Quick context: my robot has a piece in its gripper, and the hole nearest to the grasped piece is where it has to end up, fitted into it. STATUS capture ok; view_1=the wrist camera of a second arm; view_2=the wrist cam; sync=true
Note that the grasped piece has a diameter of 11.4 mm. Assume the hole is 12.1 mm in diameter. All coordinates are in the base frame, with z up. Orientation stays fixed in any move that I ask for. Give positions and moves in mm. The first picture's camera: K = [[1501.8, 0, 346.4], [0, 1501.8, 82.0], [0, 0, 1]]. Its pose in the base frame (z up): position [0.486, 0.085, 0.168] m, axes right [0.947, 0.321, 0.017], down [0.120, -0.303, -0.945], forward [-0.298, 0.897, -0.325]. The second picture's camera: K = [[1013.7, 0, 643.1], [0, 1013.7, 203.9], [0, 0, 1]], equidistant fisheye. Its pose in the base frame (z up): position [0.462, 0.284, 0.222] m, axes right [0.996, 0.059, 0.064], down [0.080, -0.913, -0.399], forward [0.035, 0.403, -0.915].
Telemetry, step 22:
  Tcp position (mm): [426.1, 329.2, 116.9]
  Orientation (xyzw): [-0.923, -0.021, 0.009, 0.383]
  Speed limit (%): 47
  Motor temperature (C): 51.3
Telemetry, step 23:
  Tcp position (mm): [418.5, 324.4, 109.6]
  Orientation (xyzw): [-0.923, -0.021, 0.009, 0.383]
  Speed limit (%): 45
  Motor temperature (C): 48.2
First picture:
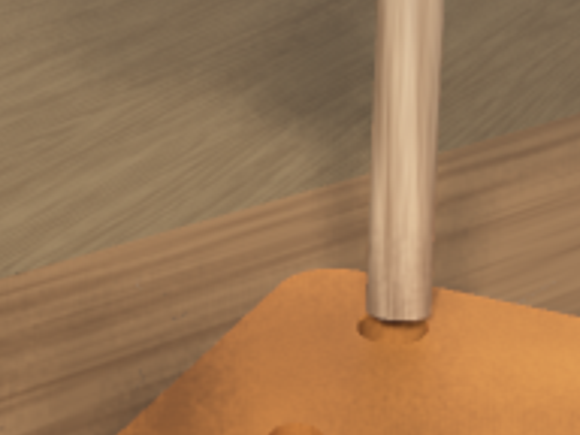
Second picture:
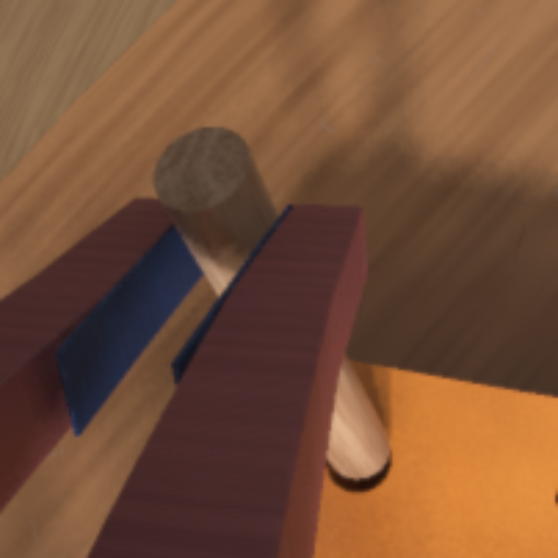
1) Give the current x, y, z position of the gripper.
[418.5, 324.4, 109.6]

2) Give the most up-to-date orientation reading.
[-0.923, -0.021, 0.009, 0.383]

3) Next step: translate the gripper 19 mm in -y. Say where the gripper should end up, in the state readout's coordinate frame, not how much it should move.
[418.5, 305.4, 109.6]

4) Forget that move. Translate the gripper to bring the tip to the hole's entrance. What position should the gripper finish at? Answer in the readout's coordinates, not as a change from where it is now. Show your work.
Now at [418.5, 324.4, 109.6]
Move by [-0.5, -1.4, -2.5]
x: 418.5 - 0.5 = 418.0
y: 324.4 - 1.4 = 323.0
z: 109.6 - 2.5 = 107.1
=> [418.0, 323.0, 107.1]
